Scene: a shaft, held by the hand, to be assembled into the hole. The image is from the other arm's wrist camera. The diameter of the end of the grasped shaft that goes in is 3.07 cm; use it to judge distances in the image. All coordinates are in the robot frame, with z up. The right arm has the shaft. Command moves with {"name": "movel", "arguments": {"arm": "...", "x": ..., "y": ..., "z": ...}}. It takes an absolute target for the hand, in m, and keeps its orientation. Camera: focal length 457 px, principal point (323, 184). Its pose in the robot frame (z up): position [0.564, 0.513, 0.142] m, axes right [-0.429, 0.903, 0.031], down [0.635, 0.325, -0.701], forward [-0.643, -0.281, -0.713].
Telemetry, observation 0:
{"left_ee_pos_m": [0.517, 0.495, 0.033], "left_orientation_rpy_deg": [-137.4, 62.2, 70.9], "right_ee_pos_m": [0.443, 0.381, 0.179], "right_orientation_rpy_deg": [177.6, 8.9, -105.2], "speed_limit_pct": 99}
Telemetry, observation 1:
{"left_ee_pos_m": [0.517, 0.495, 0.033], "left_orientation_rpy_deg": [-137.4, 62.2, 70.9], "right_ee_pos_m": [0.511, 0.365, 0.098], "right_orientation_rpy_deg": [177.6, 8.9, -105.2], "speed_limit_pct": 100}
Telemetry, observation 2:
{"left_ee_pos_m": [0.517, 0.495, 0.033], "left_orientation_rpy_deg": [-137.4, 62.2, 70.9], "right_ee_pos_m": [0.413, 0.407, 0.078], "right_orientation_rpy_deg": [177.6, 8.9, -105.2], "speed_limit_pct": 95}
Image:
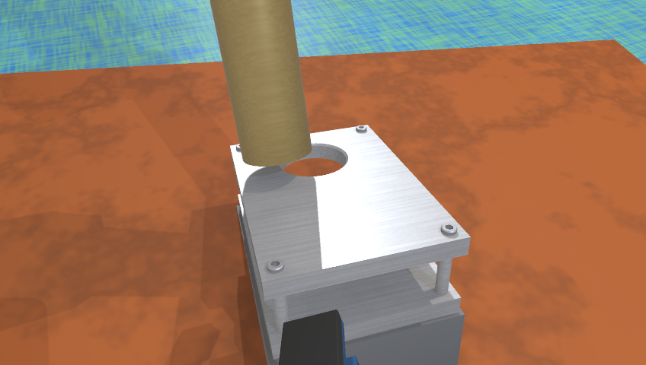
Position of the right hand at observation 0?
[0.443, 0.381, 0.179]
